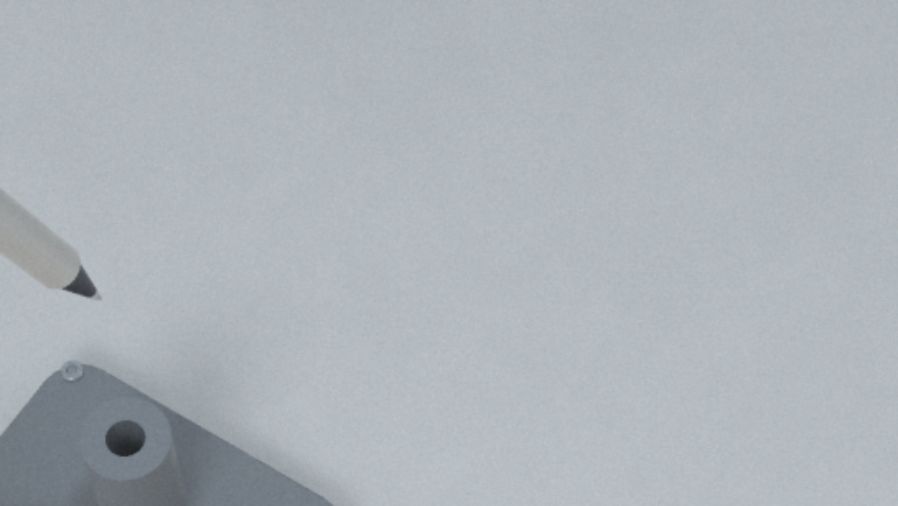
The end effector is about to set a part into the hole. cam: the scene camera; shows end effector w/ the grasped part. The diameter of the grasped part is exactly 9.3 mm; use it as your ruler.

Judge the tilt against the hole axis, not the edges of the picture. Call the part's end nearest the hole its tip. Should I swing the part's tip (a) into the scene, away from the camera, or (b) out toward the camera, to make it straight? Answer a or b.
b
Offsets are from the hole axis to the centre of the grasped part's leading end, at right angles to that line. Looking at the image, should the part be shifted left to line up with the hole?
Yes
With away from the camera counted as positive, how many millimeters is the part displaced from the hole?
-3.1 mm
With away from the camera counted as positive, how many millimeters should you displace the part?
3.1 mm
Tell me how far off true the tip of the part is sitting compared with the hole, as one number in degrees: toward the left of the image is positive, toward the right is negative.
-19°
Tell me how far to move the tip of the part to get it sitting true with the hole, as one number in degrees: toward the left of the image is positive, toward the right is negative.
19°
